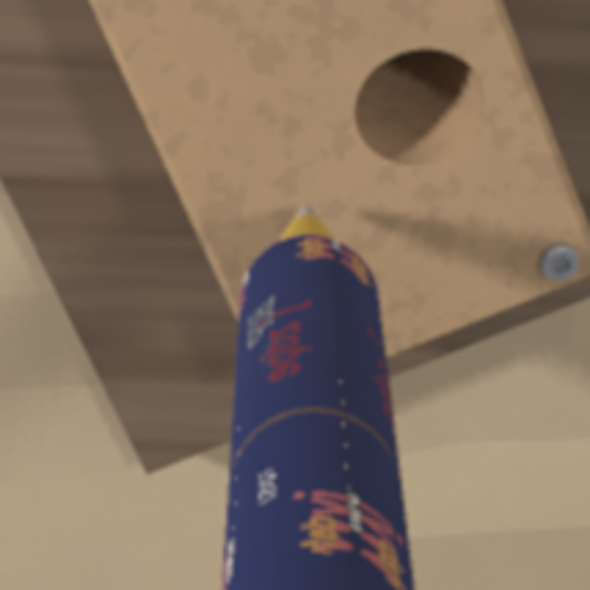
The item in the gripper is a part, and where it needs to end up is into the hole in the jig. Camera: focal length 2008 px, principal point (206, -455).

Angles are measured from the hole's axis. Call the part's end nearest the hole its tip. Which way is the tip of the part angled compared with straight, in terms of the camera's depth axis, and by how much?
Away from the camera, 18°

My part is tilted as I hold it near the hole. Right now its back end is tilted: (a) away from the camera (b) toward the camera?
b

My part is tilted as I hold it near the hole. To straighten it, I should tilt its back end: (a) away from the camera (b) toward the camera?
a

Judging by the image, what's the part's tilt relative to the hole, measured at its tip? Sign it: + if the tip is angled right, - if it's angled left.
3°

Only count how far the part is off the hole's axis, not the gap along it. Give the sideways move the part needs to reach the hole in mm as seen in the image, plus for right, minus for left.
+18.0 mm

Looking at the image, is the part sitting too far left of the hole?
Yes

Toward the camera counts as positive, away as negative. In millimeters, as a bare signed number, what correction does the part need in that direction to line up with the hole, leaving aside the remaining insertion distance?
6.3

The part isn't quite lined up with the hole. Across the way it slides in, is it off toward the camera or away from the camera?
away
